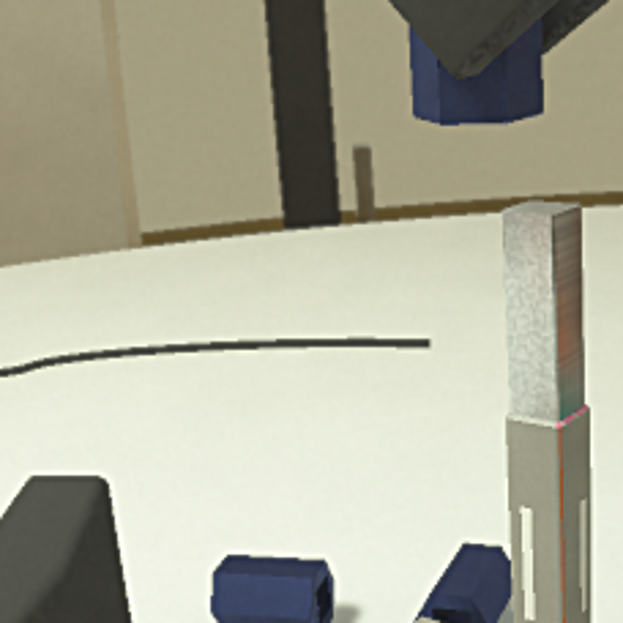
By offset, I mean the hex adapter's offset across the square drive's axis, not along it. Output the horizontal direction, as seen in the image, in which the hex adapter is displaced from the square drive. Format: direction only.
left
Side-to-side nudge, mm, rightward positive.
9.3 mm
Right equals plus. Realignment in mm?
9.3 mm
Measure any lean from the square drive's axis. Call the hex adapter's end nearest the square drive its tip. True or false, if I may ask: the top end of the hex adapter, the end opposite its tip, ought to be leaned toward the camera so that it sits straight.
False
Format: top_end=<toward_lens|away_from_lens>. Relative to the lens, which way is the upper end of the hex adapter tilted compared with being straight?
top_end=toward_lens
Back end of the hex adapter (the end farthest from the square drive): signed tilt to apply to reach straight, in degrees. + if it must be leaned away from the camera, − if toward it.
2.4°
